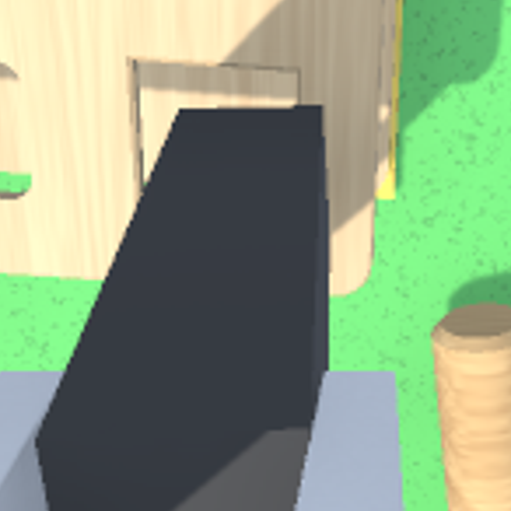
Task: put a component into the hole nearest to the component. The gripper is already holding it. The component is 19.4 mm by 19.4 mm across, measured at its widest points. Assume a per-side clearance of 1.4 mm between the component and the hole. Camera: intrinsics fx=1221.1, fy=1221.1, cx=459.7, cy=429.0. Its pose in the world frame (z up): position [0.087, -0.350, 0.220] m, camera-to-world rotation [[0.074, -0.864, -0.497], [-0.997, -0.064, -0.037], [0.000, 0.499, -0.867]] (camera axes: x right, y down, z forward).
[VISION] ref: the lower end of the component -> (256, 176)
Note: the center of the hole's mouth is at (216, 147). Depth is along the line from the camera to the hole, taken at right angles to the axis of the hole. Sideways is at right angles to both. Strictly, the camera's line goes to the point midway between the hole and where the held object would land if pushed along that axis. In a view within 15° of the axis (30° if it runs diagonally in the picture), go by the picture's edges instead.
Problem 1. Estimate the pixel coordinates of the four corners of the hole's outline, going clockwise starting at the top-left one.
(131, 61), (296, 73), (295, 228), (141, 217)

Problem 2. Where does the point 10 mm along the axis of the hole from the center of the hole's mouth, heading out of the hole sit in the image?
(203, 169)

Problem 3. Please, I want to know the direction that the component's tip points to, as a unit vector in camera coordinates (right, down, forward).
[-0.09, -0.49, 0.87]

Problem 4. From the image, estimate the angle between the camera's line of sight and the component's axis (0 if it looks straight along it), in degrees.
18°

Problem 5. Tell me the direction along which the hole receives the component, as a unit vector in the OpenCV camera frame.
[0.00, -0.50, 0.87]

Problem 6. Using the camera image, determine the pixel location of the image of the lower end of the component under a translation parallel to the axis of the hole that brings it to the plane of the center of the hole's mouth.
(258, 171)

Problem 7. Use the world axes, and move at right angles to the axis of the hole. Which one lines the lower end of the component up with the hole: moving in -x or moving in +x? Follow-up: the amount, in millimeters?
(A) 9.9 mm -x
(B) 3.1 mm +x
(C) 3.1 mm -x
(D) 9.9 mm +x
B

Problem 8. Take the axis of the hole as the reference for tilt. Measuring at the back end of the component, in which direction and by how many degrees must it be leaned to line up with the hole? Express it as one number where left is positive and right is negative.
+4°

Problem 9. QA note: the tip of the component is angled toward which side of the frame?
Left

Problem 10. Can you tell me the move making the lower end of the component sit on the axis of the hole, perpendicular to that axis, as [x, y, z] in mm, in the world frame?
[3.1, 5.9, 0.0]

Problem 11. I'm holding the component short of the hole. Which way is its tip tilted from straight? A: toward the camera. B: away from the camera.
B

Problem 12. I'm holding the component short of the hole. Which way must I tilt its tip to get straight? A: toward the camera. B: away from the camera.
A

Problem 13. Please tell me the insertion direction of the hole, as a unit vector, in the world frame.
[0.00, 0.00, -1.00]

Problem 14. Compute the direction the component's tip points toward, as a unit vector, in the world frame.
[-0.02, 0.09, -1.00]

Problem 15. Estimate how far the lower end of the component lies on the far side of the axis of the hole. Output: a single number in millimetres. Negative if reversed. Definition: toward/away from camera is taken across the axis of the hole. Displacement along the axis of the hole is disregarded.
0.1
